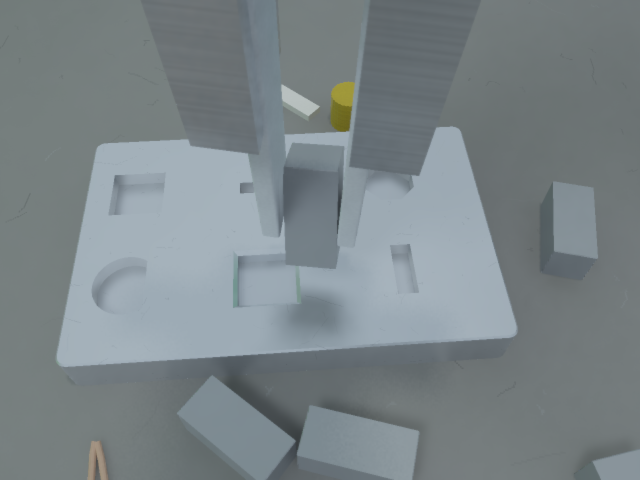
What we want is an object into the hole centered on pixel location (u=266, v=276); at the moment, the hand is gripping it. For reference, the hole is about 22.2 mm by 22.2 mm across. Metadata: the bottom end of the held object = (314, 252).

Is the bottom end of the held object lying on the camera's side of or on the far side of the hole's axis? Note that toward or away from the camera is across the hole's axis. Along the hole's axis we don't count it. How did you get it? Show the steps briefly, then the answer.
Leading end at (314, 252), hole at (266, 276)
Gap along the axis ≈ 22.1 mm
Pushed straight in, it lands at (314, 284)
Its miss has a component of 12.1 px towards the camera
Scale that way ≈ 2.26 px/mm
Offset = 12.1 / 2.26 = 5.4 mm
Answer: camera's side

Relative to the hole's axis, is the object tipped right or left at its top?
right

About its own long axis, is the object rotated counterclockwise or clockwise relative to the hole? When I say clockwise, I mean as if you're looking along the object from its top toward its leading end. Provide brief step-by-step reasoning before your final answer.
Across its leading end, its midline runs from (290, 250) to (338, 254)
Matched to the hole, that would run from (289, 253) to (338, 251)
So it's rolled about 12° clockwise
Answer: clockwise

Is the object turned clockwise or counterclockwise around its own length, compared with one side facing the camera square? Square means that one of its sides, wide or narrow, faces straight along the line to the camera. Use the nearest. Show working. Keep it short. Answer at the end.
Across its leading end, its midline runs from (290, 250) to (338, 254)
Square to the camera, that would run from (289, 252) to (338, 252)
So it's rolled about 8° clockwise
Answer: clockwise

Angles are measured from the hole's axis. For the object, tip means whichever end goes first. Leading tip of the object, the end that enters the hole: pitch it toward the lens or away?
Away

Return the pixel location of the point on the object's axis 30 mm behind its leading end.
(314, 177)

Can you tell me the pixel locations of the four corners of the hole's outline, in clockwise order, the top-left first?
(237, 253), (294, 250), (297, 300), (236, 304)

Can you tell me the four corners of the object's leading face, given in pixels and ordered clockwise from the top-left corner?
(294, 236), (341, 240), (335, 269), (285, 265)

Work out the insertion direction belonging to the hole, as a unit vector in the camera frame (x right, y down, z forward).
[-0.01, 0.57, 0.82]

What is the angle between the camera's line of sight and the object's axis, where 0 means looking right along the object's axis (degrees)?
53°

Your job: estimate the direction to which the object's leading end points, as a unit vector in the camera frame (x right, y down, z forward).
[-0.01, 0.81, 0.59]

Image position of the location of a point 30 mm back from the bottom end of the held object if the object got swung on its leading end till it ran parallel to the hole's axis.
(313, 198)

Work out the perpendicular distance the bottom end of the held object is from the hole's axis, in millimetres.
18.7 mm
